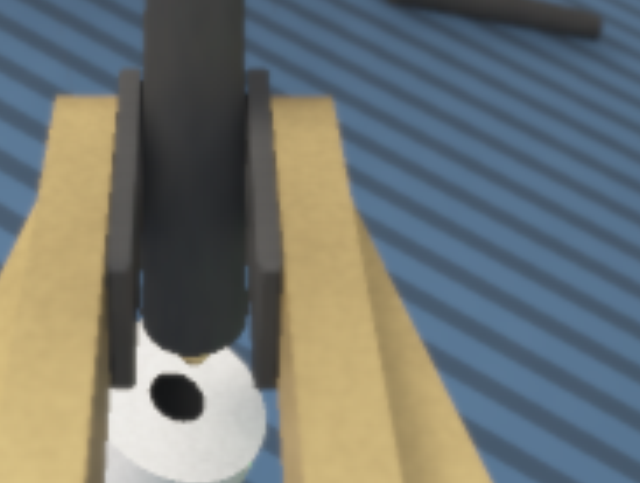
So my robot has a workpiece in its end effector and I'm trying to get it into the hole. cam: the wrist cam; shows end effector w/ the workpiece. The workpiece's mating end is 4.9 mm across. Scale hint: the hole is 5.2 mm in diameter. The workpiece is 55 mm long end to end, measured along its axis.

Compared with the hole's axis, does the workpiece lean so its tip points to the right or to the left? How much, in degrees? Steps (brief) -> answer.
Tip at [194, 356]
30 mm back along its center line: [194, 81]
If it were straight, that would be at [317, 95]
The difference has a component of 116.0 px to the left
At about 13.09 px/mm, that's 116.0 / 13.09 = 8.9 mm
Its rear end leans asin(8.9 / 30) = 17° that way, so its tip points to the right
=> 17° right

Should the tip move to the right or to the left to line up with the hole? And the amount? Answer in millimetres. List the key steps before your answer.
Tip at [194, 356], hole at [177, 396]
Gap along the axis ≈ 5.2 mm
Pushed straight in, it lands at [175, 395]
Its miss has a component of 1.8 px to the left
Scale that way ≈ 11.47 px/mm
Offset = 1.8 / 11.47 = 0.2 mm
=> 0.2 mm right

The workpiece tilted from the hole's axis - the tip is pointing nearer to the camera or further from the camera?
further
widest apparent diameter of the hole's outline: 60 px
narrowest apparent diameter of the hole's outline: 46 px
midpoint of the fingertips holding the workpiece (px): [194, 125]
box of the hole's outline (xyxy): [149, 372, 204, 422]
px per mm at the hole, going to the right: 11.5
